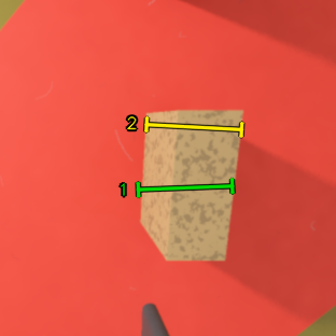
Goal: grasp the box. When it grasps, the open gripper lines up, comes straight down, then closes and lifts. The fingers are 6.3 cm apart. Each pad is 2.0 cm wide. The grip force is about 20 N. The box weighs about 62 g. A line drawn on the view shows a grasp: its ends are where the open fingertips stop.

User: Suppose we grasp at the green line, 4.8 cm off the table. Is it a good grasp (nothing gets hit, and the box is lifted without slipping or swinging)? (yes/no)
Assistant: yes
